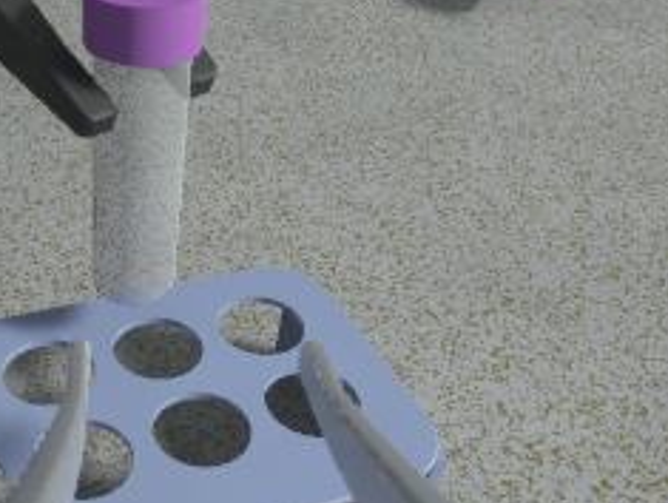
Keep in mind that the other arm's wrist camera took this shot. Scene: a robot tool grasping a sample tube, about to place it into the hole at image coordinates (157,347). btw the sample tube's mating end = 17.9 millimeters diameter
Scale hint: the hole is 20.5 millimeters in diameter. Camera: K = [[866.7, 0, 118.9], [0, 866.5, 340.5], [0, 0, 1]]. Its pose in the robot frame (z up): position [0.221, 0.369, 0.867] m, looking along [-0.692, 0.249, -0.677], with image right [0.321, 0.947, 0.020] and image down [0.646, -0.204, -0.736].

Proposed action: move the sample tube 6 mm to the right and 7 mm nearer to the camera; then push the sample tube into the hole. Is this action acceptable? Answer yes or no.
Yes. It's already straight, so go ahead.

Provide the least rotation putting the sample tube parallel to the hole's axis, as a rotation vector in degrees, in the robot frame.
[0, 0, 0]

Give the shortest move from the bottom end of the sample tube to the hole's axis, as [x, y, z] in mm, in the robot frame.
[8.6, 3.2, 0.0]

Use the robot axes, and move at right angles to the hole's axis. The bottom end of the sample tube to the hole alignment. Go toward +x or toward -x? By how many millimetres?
+x, 9 mm

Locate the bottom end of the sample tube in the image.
(133, 282)

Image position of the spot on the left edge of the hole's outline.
(112, 344)

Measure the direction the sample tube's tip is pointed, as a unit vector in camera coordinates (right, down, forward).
[-0.02, 0.74, 0.68]

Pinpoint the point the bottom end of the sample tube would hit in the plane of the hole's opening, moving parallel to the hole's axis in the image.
(131, 326)

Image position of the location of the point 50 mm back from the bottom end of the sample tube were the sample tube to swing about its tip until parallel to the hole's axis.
(141, 68)

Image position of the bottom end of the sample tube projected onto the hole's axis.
(160, 303)
